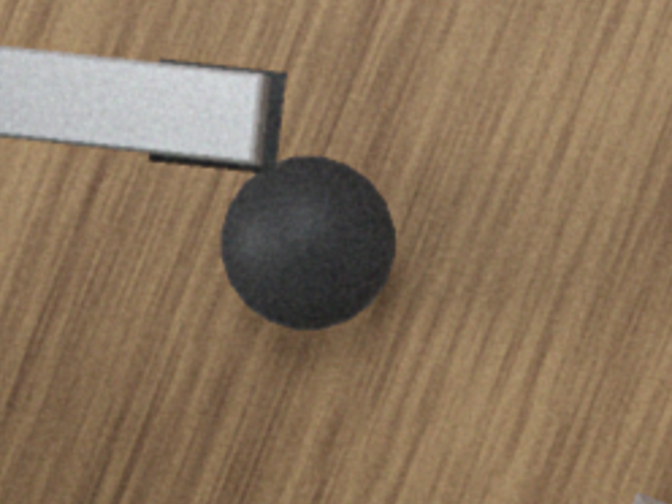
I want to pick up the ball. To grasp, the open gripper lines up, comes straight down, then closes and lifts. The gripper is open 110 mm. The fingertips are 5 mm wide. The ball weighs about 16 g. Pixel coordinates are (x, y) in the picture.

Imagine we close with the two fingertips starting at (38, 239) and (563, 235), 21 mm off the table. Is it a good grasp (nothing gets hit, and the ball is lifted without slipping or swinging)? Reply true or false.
true
